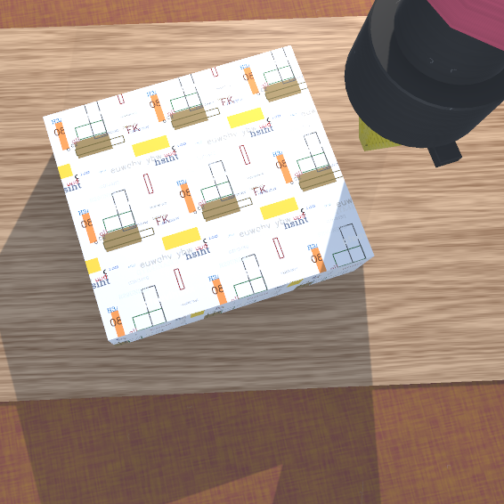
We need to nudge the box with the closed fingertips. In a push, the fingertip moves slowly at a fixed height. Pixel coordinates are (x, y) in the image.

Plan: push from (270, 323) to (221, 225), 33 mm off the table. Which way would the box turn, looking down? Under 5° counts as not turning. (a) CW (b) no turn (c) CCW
b
